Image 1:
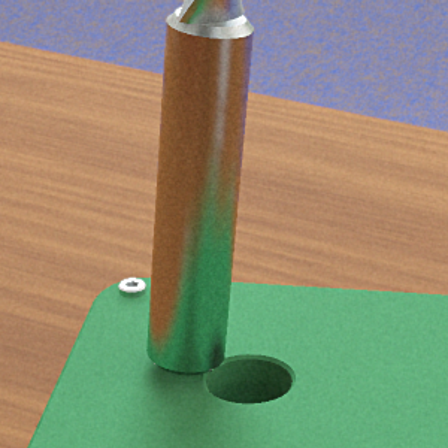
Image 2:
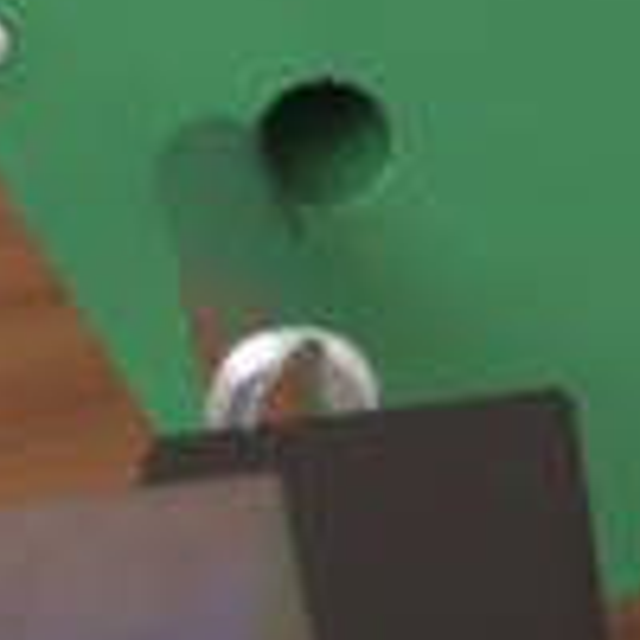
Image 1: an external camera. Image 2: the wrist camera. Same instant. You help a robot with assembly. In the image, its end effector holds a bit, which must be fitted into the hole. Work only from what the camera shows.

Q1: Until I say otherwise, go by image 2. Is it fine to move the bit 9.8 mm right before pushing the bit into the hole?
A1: No. Swing the bit's back end 4 degrees left and 5 degrees away from the camera, pivoting on its leading end. Then make that move, and slide it straight in.
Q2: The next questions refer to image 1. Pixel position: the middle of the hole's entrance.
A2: (249, 378)
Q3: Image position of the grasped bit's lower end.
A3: (185, 360)
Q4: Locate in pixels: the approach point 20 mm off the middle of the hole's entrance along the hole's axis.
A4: (246, 250)
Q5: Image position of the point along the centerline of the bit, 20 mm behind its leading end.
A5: (195, 229)
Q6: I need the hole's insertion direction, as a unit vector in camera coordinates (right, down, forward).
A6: [-0.04, 0.83, 0.56]
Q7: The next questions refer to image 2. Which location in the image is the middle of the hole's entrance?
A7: (323, 147)
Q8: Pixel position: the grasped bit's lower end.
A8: (213, 172)
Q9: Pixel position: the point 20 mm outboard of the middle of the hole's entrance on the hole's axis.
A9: (350, 248)
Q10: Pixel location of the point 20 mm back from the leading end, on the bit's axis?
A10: (240, 253)
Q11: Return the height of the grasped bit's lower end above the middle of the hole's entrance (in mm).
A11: 0.6
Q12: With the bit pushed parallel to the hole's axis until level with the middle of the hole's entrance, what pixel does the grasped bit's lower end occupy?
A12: (213, 170)
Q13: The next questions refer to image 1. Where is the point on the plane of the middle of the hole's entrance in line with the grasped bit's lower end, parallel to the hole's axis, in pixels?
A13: (185, 363)
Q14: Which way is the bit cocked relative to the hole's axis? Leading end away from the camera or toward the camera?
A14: toward
